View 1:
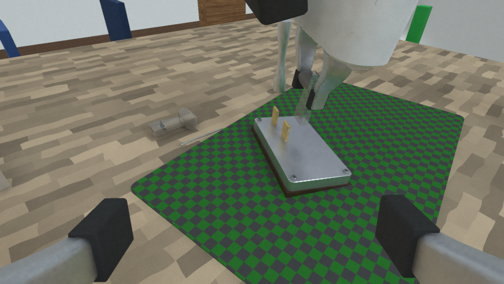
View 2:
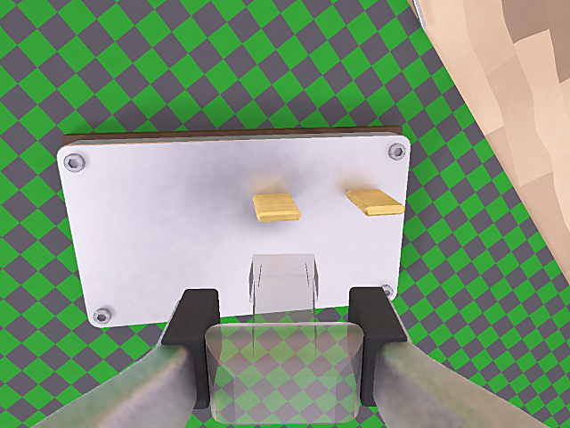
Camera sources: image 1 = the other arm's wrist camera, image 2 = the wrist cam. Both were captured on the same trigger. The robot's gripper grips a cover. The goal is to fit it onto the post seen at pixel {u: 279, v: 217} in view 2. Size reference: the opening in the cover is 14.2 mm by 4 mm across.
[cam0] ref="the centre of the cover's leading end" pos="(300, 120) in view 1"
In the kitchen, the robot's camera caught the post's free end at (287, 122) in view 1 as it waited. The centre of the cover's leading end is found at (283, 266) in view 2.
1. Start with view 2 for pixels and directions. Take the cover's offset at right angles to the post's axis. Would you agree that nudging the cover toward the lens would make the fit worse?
No

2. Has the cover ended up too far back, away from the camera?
Yes

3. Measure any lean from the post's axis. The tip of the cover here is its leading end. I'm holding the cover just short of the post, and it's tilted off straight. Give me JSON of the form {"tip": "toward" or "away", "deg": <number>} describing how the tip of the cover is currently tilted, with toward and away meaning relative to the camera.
{"tip": "away", "deg": 2}

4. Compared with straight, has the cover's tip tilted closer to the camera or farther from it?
Farther from the camera.

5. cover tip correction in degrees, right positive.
-7

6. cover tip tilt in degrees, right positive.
7

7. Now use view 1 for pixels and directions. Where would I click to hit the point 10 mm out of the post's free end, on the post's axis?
(288, 114)

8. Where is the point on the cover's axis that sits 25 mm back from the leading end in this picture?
(306, 101)

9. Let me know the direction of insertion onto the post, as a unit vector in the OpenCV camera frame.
[-0.11, 0.82, 0.56]

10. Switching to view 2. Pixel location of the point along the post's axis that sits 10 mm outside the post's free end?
(284, 228)

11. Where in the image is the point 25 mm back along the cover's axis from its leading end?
(284, 311)

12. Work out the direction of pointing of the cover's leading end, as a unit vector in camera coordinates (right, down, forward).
[-0.01, -0.32, 0.95]

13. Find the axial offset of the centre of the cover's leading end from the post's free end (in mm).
1.4

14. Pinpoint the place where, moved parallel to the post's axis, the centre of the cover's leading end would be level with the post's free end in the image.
(282, 264)

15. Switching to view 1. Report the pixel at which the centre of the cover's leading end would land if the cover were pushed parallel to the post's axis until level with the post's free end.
(300, 121)

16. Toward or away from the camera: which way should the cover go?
Toward the camera

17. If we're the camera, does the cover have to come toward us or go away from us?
toward us

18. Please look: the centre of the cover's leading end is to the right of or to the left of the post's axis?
right

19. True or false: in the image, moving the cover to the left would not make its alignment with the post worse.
True

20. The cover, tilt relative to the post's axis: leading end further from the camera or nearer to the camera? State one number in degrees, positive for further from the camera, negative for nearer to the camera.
7

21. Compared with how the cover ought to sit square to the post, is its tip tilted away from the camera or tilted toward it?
Away from the camera
